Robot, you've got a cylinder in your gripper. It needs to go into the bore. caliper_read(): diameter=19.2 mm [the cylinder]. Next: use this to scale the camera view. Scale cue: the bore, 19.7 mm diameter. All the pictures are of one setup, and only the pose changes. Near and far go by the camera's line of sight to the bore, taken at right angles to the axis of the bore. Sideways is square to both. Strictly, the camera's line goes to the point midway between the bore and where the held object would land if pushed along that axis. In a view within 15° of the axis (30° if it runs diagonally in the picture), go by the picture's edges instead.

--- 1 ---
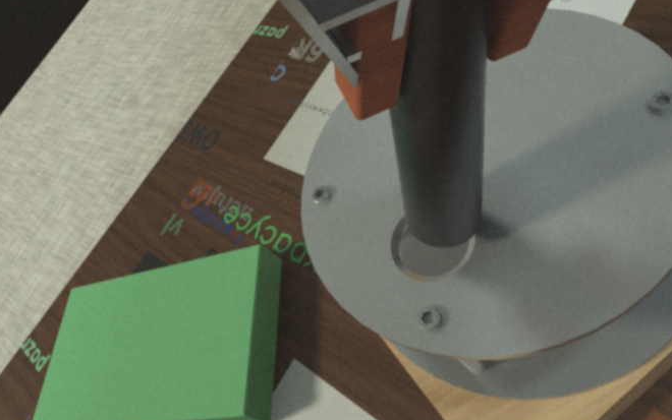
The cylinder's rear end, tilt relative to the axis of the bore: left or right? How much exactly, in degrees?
Right, 17 degrees
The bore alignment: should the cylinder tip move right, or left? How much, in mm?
Left, 6 mm
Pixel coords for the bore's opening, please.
(431, 240)
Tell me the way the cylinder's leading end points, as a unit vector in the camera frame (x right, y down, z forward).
[0.21, 0.64, 0.74]

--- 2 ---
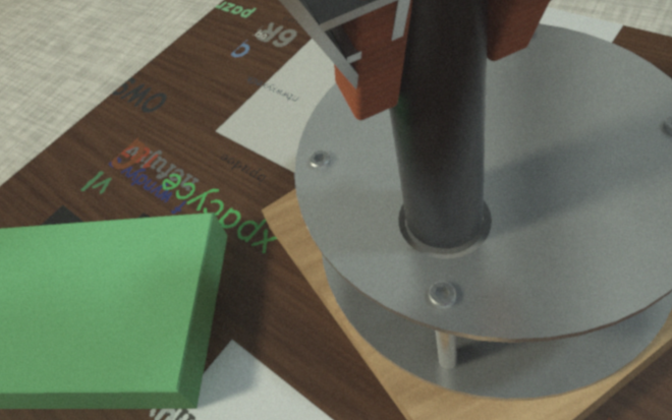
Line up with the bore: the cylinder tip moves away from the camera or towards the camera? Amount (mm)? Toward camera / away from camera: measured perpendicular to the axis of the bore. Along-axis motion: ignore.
0 mm
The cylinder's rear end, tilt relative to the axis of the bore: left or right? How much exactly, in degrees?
0 degrees
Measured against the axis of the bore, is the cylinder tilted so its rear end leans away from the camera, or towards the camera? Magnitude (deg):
0 degrees
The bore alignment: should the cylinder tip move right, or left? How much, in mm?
0 mm
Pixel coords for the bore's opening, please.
(444, 218)
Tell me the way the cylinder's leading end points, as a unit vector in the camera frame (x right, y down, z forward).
[0.22, 0.64, 0.73]
